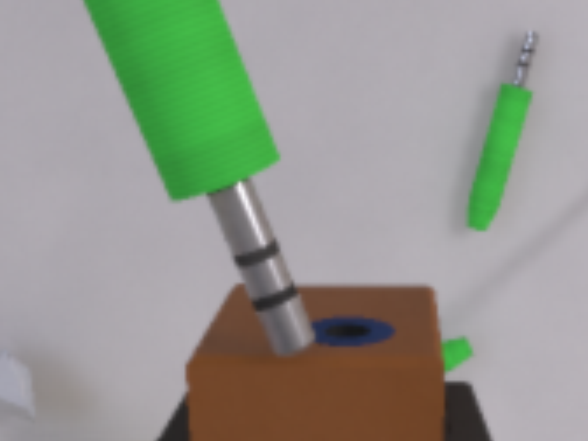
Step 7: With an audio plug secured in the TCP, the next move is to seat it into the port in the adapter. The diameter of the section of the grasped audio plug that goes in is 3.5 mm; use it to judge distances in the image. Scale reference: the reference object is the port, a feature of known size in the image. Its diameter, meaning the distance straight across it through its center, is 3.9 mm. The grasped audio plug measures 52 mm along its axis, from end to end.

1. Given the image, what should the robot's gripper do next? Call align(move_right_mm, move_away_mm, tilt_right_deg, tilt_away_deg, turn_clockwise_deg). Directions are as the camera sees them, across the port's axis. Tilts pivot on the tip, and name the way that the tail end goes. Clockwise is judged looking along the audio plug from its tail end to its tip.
align(4.1, 6.3, 20, -1, 0)
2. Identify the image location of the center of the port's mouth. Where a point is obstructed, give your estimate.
(347, 331)
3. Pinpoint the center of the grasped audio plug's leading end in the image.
(296, 350)
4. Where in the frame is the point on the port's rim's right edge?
(370, 330)
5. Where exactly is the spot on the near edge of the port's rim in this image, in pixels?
(347, 338)
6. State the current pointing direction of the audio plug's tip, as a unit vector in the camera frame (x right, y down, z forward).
[0.33, 0.88, 0.34]
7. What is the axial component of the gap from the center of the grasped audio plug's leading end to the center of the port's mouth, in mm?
1
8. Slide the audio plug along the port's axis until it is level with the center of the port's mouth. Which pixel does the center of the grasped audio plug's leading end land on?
(296, 356)
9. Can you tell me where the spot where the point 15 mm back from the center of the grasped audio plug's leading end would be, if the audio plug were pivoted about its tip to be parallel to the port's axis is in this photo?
(290, 153)
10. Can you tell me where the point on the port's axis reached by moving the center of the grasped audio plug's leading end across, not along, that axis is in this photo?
(346, 324)
